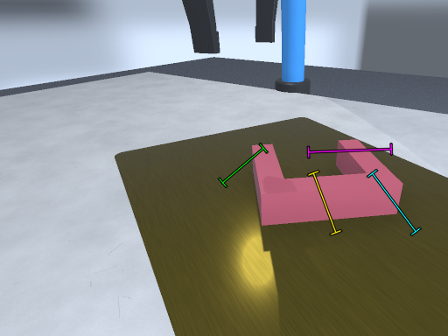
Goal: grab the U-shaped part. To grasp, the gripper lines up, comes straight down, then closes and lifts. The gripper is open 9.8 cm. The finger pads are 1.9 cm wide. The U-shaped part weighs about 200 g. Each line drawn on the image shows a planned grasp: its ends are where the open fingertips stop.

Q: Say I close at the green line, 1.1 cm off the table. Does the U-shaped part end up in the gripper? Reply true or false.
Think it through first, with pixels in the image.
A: Open fingertips: (222, 182) and (263, 148)
Way in: clear.
The fingers overlap it by 2.1 cm from their tips.
They meet a corner or a slope.
That's too steep for friction to hold.
Answer: false
